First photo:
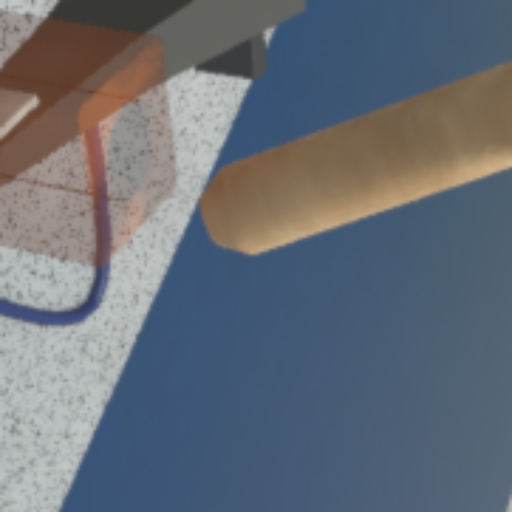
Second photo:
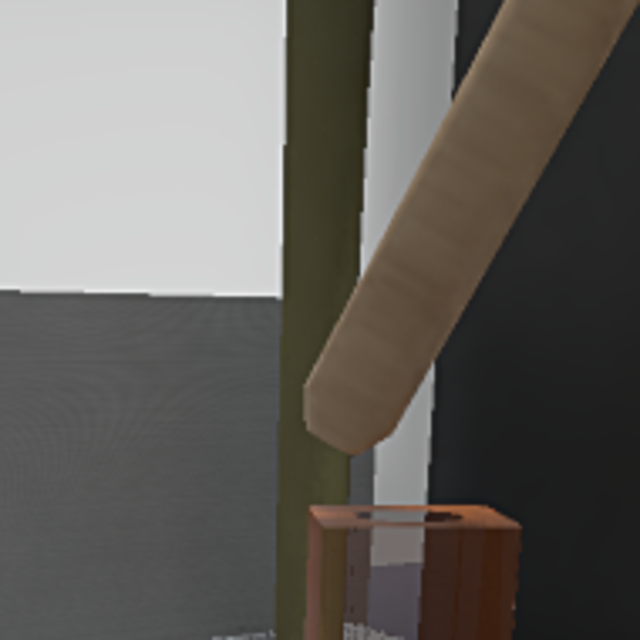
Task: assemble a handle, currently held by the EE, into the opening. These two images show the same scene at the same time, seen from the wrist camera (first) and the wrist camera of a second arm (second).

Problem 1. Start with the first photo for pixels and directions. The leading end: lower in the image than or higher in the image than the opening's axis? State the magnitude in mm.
Lower, 6.3 mm

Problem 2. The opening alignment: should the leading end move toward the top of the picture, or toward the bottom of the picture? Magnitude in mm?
Up, 6.3 mm

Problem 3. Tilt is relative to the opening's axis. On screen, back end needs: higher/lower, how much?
Lower, 27°

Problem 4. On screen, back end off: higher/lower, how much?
Higher, 27°

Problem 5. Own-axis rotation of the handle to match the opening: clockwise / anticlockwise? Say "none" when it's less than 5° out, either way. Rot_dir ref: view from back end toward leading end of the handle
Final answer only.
Anticlockwise

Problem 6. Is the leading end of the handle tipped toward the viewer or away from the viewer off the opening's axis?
Away

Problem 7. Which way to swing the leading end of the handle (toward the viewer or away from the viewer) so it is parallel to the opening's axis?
Toward

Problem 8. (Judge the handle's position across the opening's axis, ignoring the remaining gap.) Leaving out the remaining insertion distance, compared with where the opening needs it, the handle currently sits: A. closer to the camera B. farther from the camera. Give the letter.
B

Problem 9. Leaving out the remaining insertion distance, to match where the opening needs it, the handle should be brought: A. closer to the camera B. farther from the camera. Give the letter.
A
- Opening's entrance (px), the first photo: [131, 150]
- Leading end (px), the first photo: [214, 219]
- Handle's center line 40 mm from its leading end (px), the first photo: [495, 119]
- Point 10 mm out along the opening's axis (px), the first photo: [202, 164]
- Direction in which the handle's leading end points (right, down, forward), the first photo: [-0.88, 0.35, 0.33]
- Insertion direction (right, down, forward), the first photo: [-0.94, -0.14, 0.32]
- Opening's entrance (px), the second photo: [409, 515]
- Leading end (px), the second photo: [332, 440]
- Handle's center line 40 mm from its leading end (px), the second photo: [522, 90]
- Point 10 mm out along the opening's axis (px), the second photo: [413, 431]
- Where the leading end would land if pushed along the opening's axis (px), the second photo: [329, 519]
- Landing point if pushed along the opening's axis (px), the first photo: [150, 206]

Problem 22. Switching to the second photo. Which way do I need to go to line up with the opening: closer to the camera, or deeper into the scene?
Deeper into the scene.

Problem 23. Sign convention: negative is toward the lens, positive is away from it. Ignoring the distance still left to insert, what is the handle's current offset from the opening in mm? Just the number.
-4.2
